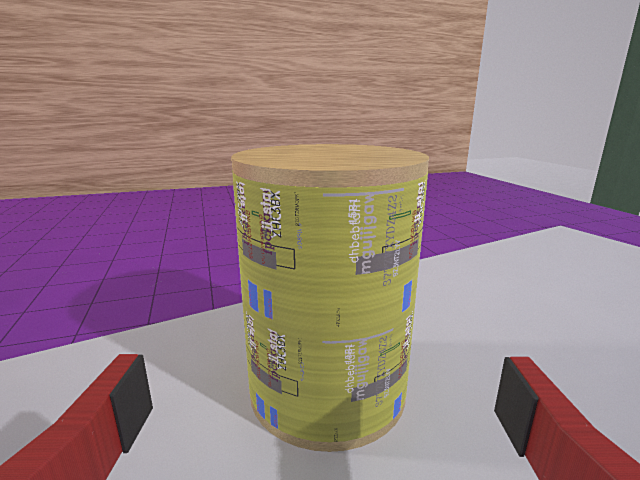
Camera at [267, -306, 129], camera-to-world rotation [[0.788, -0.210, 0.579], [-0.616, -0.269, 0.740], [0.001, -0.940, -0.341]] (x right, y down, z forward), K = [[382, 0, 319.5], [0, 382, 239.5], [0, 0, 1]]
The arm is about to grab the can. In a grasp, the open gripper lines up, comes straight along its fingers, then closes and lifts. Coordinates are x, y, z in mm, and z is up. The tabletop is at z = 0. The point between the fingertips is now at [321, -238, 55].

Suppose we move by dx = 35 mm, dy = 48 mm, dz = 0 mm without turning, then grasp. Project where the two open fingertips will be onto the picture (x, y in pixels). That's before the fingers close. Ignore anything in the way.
[202, 285] and [431, 286]

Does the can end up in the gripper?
Yes
